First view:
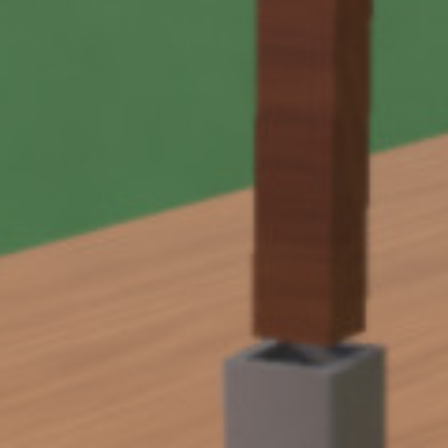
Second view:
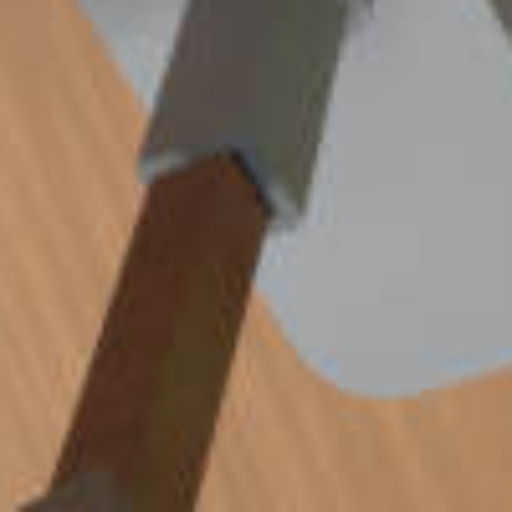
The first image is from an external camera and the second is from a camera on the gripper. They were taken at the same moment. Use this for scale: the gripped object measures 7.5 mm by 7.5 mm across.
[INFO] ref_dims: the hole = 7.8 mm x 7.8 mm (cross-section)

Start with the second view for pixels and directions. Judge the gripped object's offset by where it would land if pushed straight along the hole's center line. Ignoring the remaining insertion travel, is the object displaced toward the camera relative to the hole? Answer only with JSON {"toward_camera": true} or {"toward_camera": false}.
{"toward_camera": true}
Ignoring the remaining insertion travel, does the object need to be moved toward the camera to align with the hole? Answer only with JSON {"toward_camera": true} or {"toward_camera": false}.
{"toward_camera": false}
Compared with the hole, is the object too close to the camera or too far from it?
Too close
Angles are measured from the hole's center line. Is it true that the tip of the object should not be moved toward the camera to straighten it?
No
